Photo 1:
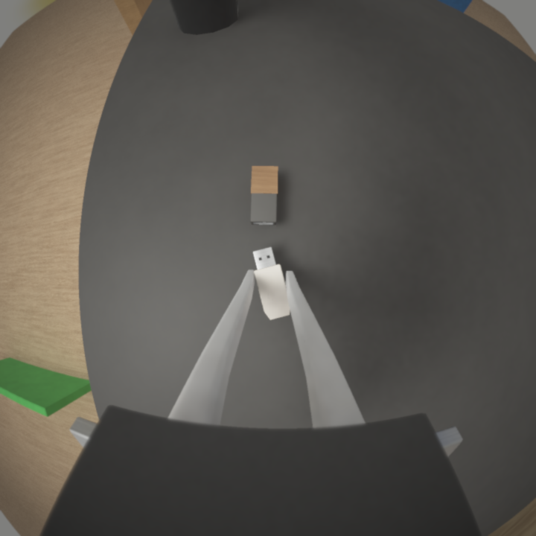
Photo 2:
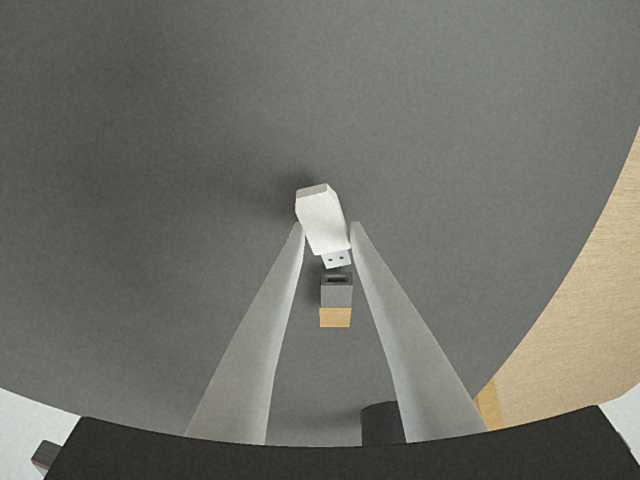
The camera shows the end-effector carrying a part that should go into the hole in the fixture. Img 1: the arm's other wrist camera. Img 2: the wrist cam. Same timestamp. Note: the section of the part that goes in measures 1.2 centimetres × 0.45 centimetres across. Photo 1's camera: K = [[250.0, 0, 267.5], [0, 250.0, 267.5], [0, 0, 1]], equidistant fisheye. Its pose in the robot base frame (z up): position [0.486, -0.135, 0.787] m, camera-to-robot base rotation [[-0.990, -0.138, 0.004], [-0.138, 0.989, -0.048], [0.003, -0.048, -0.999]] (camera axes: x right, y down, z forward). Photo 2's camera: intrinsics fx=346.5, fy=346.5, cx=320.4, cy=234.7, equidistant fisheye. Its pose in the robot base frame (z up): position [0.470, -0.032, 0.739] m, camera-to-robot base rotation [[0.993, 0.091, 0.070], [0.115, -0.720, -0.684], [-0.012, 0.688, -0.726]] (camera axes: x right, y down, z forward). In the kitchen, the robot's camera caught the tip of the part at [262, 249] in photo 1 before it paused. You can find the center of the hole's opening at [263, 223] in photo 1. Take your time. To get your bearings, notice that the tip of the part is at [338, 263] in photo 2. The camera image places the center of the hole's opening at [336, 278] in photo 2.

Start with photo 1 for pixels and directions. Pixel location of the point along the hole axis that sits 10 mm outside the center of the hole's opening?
[263, 238]
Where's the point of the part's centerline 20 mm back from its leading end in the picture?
[270, 280]
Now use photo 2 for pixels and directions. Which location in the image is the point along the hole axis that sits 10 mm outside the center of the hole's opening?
[337, 266]
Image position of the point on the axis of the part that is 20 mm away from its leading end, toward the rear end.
[327, 233]
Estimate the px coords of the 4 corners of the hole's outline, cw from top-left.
[324, 275], [348, 275], [348, 282], [324, 282]
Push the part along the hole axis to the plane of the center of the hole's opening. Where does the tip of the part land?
[337, 286]
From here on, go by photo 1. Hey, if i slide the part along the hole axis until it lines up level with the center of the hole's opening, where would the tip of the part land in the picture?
[262, 221]
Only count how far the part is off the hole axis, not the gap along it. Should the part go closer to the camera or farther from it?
Farther
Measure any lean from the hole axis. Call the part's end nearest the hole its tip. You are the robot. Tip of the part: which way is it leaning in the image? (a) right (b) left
b
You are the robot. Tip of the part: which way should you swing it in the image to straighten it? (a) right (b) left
a
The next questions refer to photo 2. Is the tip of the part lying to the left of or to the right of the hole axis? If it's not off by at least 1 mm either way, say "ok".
ok
